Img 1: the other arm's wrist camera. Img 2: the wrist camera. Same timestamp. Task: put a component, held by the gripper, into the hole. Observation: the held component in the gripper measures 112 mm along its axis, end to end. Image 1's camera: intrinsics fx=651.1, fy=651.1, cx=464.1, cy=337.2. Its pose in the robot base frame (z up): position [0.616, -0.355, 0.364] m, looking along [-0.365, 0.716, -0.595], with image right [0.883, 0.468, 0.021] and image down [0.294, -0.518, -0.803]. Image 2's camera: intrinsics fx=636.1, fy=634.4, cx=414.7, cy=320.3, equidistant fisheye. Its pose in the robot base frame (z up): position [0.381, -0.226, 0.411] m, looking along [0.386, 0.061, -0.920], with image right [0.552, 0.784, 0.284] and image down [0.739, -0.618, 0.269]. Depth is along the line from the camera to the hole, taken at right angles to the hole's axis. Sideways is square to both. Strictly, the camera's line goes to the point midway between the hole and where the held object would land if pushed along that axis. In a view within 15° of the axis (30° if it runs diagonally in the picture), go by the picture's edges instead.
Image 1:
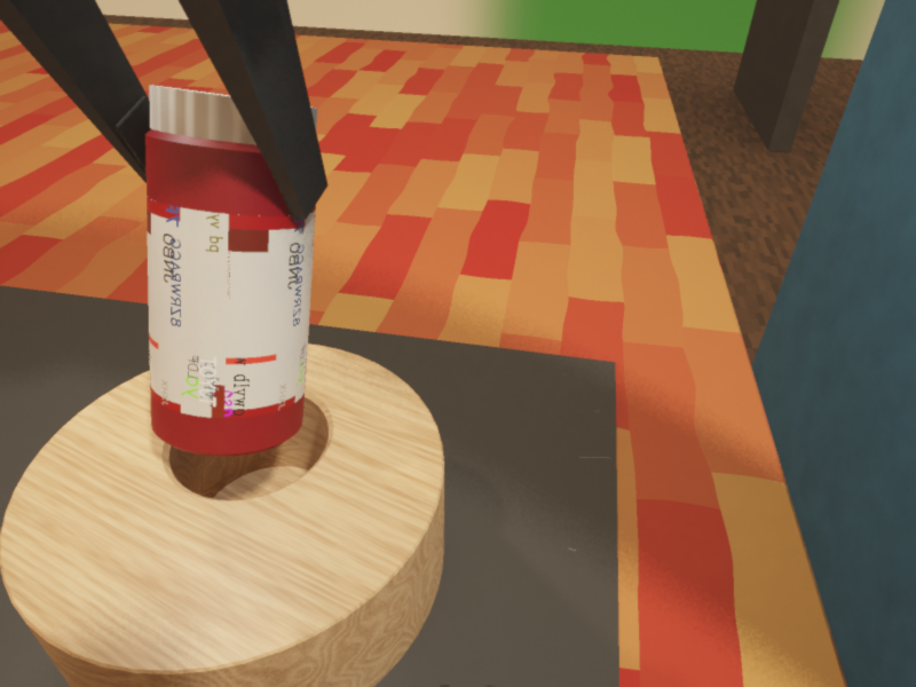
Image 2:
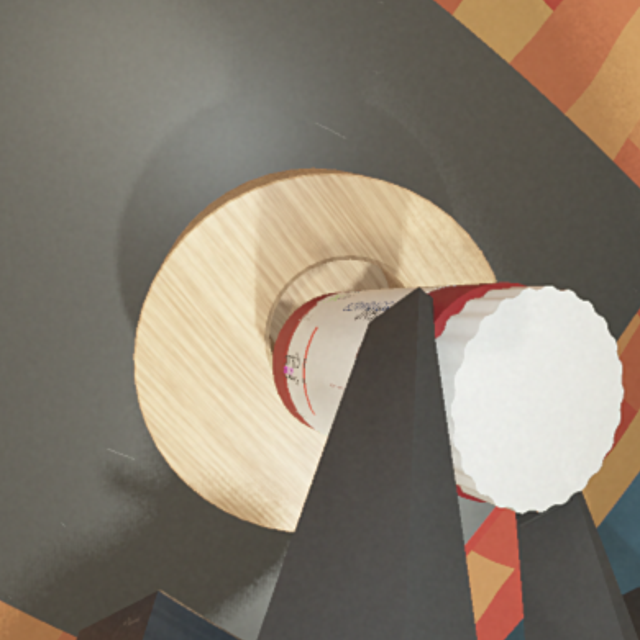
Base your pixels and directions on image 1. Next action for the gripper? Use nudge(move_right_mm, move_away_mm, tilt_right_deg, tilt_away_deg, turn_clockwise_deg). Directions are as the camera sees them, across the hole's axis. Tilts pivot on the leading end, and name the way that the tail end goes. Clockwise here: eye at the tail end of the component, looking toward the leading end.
nudge(5.8, 5.5, -13, -14, 0)
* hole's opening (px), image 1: (250, 435)
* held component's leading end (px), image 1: (229, 423)
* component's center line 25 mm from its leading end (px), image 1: (231, 359)
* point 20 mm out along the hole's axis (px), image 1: (240, 396)
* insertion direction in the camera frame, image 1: [-0.02, 0.80, 0.59]
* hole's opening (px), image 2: (347, 337)
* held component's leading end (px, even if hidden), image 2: (338, 363)
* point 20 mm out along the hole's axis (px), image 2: (357, 353)
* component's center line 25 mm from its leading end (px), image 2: (367, 368)
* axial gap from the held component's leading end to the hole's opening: 13.3 mm
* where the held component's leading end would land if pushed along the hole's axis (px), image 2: (332, 351)
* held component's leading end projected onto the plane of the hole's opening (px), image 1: (236, 449)
